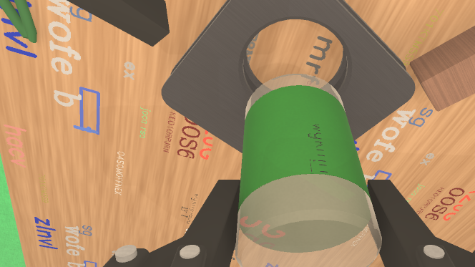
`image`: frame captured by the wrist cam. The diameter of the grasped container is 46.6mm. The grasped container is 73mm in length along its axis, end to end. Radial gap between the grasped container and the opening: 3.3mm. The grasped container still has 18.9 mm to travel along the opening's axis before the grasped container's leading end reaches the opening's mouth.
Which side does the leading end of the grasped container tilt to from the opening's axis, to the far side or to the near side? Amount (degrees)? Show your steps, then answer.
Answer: Leading end at (294, 113)
50 mm back along its center line: (303, 197)
If it were straight, that would be at (295, 192)
The difference has a component of 5.4 px to the far side
At about 1.83 px/mm, that's 5.4 / 1.83 = 3.0 mm
Its rear end leans asin(3.0 / 50) = 3° that way, so its leading end points to the near side
=> near side, 3°
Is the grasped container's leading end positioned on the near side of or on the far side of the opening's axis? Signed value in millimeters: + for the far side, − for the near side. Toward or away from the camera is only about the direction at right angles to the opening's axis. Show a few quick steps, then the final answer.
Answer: Leading end at (294, 113), opening at (295, 72)
Gap along the axis ≈ 18.9 mm
Pushed straight in, it lands at (294, 92)
Its miss has a component of 19.6 px to the far side
Scale that way ≈ 1.7 px/mm
Offset = 19.6 / 1.7 = 11.5 mm
=> +11.5
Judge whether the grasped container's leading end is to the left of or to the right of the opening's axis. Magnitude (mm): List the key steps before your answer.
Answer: Leading end at (294, 113), opening at (295, 72)
Gap along the axis ≈ 18.9 mm
Pushed straight in, it lands at (294, 92)
Its miss has a component of 1.4 px left
Scale that way ≈ 1.94 px/mm
Offset = 1.4 / 1.94 = 0.7 mm
=> left, 0.7 mm
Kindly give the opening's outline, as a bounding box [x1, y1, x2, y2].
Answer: [242, 21, 347, 115]
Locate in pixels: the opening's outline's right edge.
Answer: (347, 71)
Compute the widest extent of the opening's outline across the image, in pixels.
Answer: 106 px
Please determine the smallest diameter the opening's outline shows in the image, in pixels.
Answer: 94 px
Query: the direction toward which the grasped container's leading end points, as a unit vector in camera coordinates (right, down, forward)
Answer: [-0.06, -0.65, 0.75]
